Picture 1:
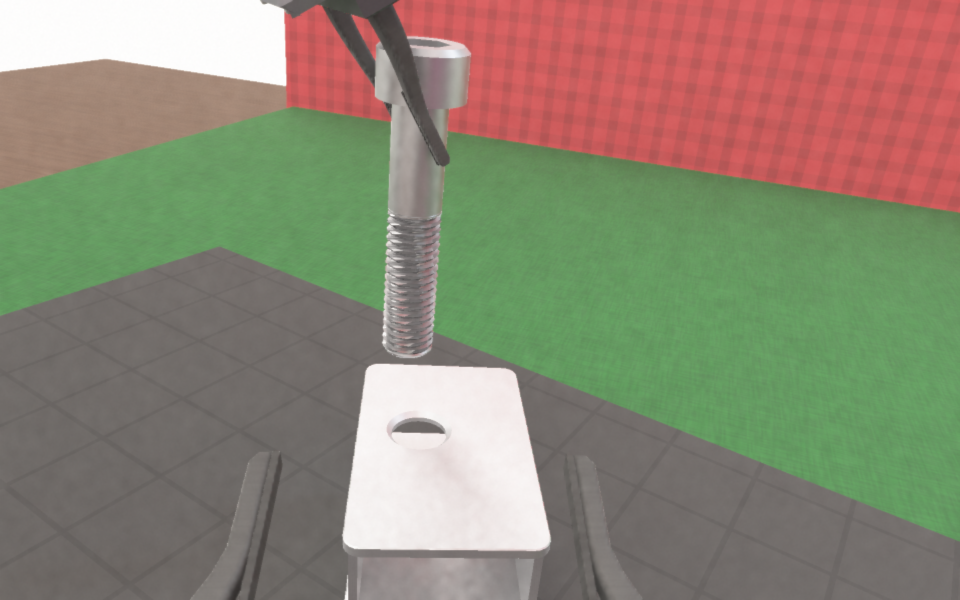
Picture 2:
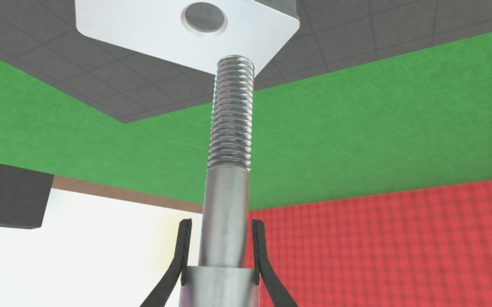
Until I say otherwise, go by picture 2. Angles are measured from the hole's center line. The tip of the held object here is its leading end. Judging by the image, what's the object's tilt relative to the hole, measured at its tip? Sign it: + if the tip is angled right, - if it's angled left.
2°
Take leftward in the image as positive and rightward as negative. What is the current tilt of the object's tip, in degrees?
-2°
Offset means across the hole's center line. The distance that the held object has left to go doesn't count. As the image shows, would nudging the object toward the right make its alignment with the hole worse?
Yes
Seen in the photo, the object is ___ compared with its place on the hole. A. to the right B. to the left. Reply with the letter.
A
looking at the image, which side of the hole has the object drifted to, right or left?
right
